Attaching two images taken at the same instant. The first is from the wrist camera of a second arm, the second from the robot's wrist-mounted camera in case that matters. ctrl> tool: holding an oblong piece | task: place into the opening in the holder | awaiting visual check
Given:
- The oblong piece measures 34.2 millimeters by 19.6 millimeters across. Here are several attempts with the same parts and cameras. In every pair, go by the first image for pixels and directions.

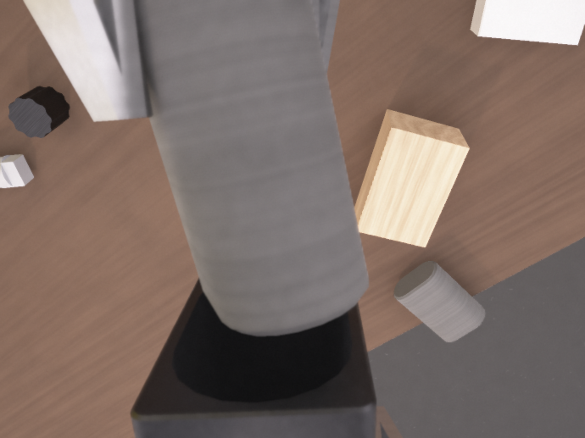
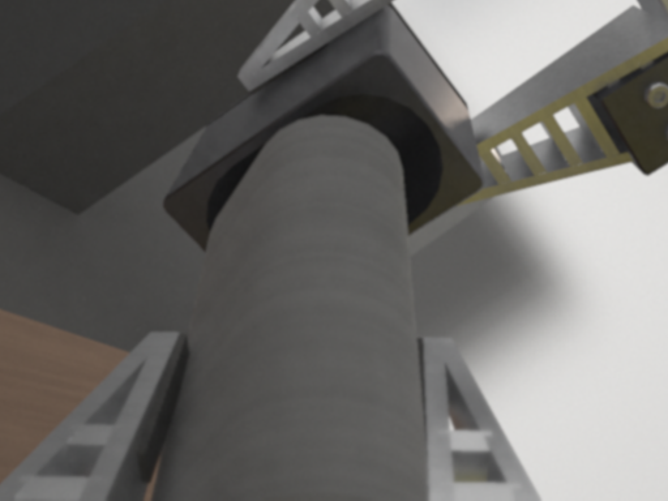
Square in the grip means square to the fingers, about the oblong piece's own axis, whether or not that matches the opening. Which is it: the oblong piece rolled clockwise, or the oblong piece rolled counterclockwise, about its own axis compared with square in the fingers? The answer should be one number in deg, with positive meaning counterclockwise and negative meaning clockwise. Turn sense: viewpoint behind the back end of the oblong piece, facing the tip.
-31
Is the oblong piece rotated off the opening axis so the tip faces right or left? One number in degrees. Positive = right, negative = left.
11
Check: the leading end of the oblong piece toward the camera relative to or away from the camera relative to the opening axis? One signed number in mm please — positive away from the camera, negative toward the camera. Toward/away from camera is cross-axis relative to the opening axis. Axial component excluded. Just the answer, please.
1.5
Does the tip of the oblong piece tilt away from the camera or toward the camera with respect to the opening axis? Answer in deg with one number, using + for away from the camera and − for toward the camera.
-6
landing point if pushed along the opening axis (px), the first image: (281, 312)
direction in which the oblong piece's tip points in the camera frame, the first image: [0.21, 0.93, 0.29]

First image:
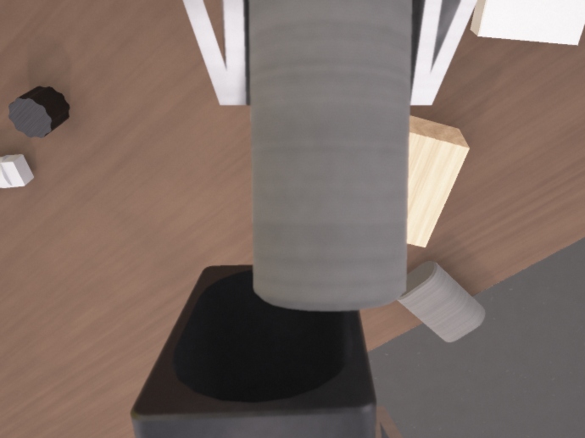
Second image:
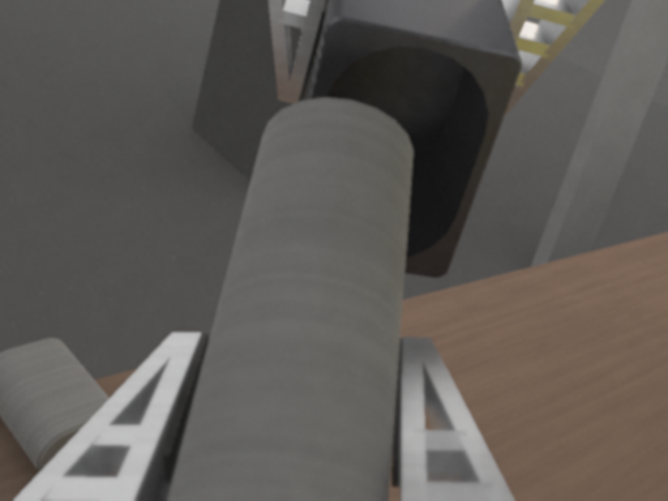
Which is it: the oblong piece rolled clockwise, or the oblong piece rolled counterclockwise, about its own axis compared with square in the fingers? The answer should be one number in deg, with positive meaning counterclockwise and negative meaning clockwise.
-11
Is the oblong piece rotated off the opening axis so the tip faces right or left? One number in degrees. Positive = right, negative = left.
-2
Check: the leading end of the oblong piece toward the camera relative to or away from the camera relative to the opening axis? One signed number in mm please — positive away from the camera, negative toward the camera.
1.3
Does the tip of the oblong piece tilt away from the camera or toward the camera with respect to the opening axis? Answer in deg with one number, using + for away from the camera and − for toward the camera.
-15
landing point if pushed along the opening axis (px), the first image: (328, 311)
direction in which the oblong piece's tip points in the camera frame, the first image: [0.00, 0.99, 0.12]

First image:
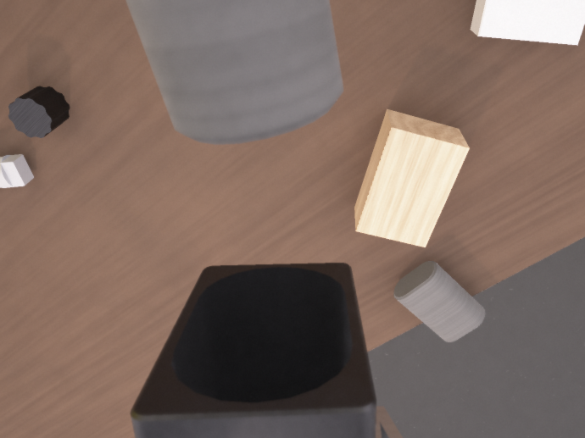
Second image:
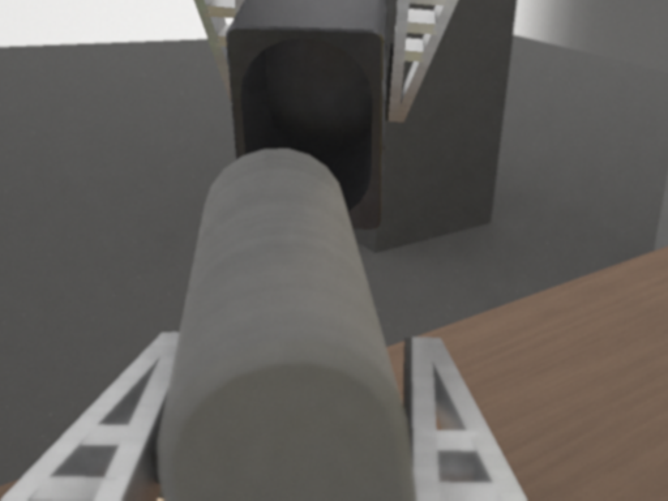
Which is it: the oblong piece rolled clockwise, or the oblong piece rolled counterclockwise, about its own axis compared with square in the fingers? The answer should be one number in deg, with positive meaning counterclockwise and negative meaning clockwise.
8
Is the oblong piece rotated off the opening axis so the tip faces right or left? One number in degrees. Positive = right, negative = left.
11
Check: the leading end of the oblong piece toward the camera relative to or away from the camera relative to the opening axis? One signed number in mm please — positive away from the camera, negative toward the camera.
3.1
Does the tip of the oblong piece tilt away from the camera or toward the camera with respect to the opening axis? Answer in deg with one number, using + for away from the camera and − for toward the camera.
12
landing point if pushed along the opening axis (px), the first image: (271, 307)
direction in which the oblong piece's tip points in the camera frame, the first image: [0.17, 0.80, 0.58]

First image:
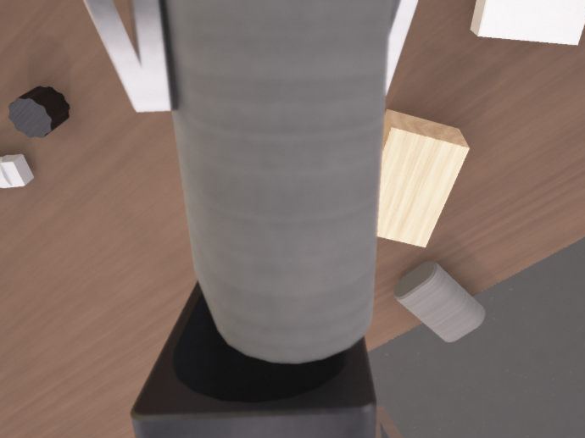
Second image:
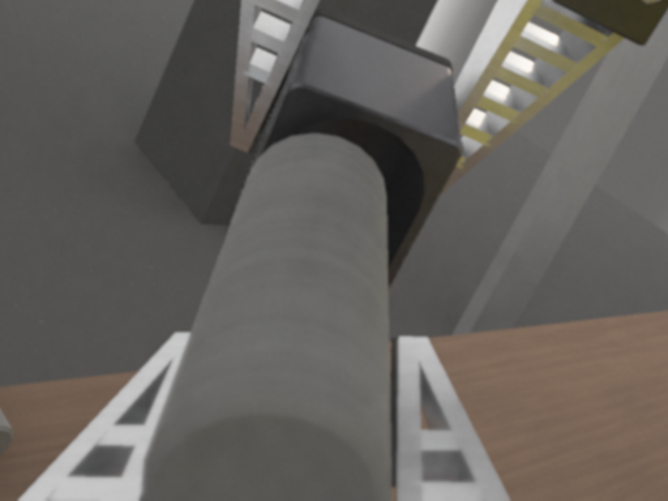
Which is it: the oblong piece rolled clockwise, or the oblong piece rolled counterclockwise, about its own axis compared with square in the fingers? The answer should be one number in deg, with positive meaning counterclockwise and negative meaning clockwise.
0
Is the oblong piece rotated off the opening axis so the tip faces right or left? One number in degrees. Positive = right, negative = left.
0
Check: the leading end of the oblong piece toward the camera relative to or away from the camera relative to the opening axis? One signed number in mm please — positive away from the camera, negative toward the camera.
-0.4
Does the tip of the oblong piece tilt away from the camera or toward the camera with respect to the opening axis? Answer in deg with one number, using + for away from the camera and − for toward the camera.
7
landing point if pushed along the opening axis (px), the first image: (278, 318)
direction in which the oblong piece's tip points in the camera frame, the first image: [-0.02, 0.88, 0.48]

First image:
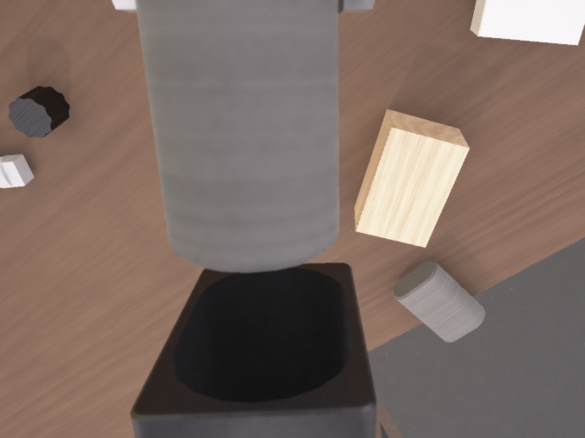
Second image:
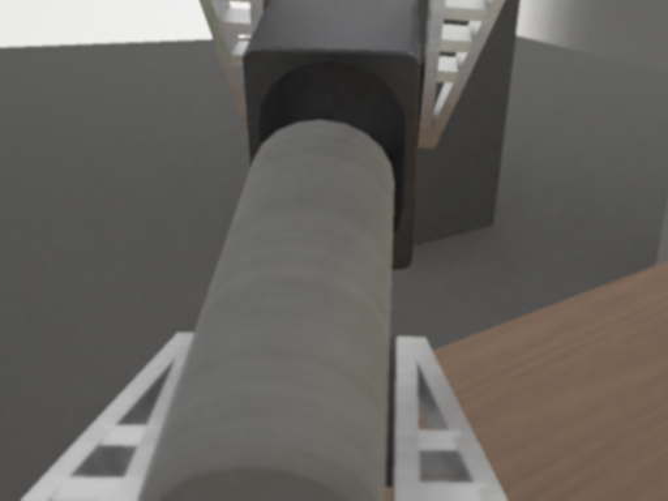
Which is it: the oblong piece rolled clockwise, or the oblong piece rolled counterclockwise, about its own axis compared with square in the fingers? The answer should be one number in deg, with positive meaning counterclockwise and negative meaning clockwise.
0
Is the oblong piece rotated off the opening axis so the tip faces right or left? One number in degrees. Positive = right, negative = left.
0
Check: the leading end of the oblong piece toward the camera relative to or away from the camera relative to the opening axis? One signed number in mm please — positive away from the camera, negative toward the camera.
0.0
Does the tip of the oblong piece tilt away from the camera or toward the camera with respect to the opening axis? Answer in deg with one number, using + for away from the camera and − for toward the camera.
0
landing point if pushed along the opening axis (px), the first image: (268, 318)
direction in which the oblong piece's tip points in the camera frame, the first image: [0.00, 0.93, 0.37]

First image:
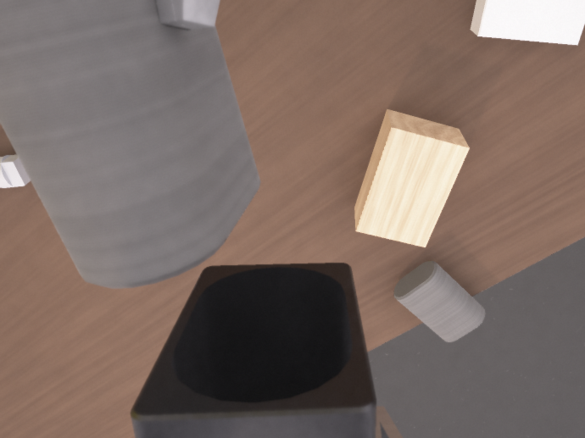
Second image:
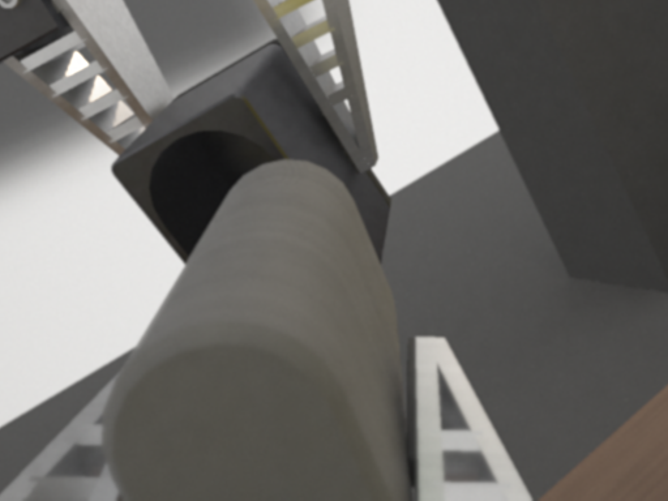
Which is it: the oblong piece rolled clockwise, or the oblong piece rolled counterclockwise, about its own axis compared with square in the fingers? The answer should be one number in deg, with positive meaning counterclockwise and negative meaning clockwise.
23
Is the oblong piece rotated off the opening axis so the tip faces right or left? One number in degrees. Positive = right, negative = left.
12
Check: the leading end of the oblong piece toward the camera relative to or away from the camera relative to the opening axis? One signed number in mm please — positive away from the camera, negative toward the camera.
7.4
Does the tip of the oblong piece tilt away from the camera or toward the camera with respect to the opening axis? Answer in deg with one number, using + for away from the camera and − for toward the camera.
4
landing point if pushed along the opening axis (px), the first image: (193, 303)
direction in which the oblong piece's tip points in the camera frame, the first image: [0.20, 0.86, 0.47]
